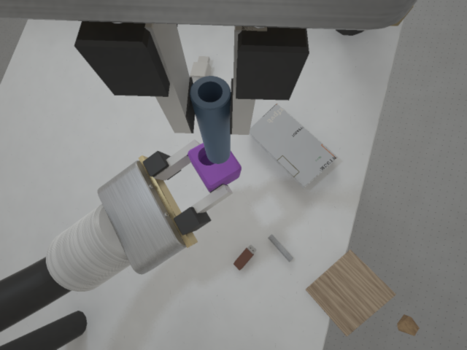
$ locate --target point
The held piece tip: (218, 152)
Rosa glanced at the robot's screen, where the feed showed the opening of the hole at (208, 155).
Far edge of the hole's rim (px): (207, 146)
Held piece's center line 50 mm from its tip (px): (214, 120)
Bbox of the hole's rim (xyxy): [198, 146, 218, 165]
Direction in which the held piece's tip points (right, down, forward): [-0.02, 0.29, 0.96]
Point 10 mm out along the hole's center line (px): (207, 151)
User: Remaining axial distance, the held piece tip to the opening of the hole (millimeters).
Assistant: Unclear from this far: probably 22 to 43 mm. A closer look would settle it.
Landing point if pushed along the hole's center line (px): (219, 164)
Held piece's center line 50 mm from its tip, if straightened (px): (216, 120)
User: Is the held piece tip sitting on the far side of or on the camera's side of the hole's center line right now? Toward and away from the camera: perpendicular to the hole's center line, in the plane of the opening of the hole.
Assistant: Camera's side
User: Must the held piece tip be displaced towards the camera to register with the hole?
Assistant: No
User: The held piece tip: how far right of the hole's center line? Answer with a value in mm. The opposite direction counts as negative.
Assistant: 9
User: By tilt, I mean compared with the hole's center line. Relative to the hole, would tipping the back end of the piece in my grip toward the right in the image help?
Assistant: Yes
